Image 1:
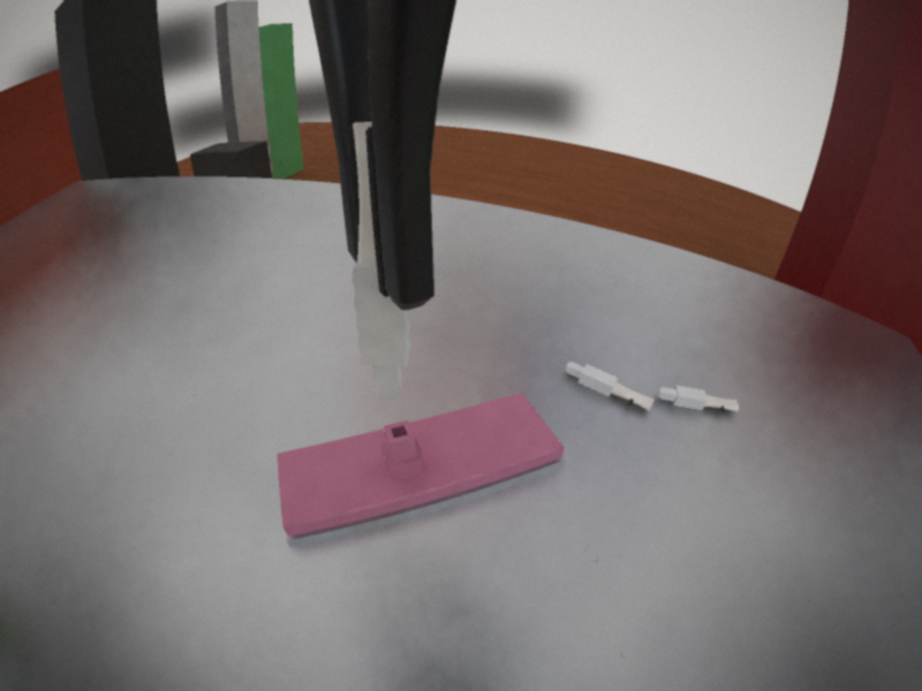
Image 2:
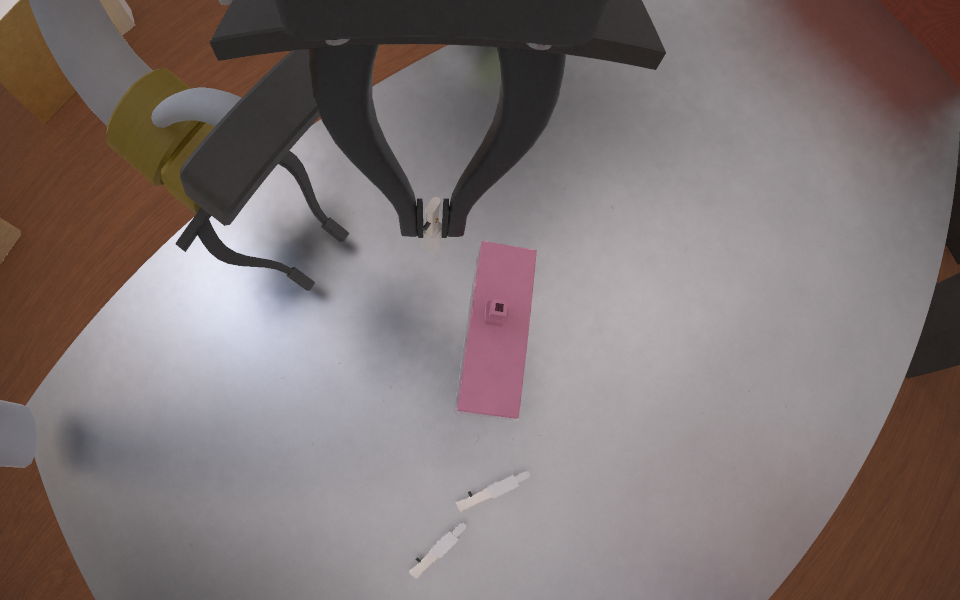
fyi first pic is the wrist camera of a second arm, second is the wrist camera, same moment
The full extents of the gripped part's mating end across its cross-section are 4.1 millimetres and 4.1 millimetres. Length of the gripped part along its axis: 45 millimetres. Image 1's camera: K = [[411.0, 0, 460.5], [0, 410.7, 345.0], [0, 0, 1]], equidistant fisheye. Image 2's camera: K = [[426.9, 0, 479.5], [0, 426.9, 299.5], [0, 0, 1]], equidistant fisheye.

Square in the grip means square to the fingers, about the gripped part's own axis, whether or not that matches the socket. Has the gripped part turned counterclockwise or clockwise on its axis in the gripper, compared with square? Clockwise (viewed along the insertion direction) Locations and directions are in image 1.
Clockwise
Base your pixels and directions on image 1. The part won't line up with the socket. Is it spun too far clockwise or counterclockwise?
It's spun 21° too far clockwise.
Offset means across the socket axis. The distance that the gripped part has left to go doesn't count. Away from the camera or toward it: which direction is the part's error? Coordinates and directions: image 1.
Toward the camera.
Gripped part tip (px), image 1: [389, 394]
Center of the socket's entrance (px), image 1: [399, 431]
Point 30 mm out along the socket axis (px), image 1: [388, 357]
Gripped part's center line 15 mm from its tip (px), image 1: [384, 320]
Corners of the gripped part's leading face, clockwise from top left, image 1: [382, 389], [397, 389], [395, 399], [380, 398]
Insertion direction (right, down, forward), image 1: [0.00, 0.83, 0.56]
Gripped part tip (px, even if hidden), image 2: [432, 249]
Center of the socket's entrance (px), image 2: [499, 307]
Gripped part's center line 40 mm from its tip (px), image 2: [432, 211]
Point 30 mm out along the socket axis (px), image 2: [508, 291]
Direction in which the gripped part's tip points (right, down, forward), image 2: [-0.11, 0.23, 0.97]
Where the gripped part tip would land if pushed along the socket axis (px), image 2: [432, 284]
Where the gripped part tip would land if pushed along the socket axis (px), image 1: [412, 534]
